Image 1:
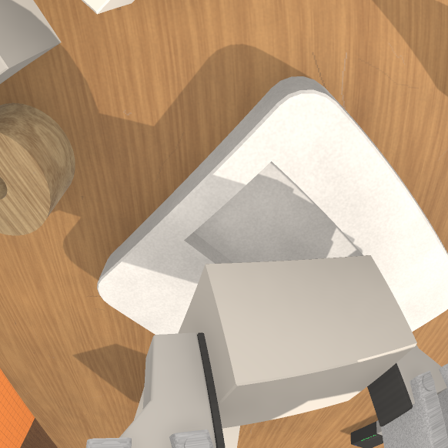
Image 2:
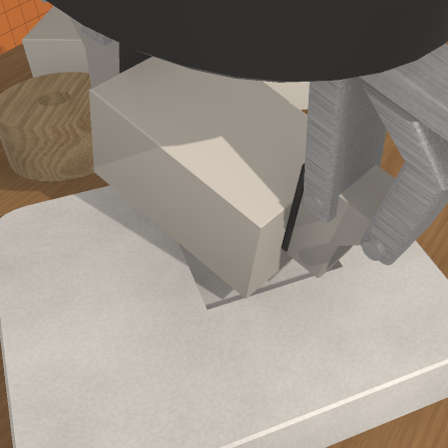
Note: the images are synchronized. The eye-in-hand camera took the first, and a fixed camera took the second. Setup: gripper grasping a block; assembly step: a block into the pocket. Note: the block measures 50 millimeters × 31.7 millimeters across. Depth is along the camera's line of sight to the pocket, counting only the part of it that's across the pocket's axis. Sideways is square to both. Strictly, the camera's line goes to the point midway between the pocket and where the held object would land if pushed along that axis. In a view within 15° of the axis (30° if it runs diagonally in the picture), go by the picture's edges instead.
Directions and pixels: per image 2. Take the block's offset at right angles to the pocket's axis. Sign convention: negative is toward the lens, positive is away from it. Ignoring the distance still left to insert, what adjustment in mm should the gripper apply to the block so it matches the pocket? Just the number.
2
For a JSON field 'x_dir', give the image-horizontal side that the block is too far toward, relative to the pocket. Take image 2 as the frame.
left
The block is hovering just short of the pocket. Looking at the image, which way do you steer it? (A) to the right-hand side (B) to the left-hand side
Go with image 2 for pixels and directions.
A
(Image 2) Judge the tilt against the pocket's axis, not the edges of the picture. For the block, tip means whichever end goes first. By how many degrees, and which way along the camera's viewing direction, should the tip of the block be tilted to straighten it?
17° toward the camera
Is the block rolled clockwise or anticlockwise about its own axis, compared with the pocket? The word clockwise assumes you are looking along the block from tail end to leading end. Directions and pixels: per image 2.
Anticlockwise
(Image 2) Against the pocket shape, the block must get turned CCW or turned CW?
CW
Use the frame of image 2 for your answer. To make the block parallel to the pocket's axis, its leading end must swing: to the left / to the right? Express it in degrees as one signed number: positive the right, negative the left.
10
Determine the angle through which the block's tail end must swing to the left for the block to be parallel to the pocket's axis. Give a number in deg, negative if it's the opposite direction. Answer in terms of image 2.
10
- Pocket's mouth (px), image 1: [289, 258]
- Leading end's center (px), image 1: [275, 298]
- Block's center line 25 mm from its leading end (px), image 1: [304, 383]
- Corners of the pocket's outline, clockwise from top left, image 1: [183, 240], [271, 161], [379, 274], [295, 326]
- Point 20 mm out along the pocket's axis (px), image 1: [293, 314]
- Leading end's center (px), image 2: [216, 199]
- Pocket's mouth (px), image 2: [243, 226]
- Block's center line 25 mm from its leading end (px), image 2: [225, 131]
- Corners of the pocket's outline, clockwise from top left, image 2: [156, 190], [272, 161], [343, 266], [207, 309]
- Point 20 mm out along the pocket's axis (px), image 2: [234, 162]
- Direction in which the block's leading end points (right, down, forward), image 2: [-0.26, 0.61, 0.75]
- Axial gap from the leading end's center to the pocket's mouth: 11 mm
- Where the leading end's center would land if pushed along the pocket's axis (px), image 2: [221, 233]
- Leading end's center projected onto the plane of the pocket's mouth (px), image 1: [274, 270]
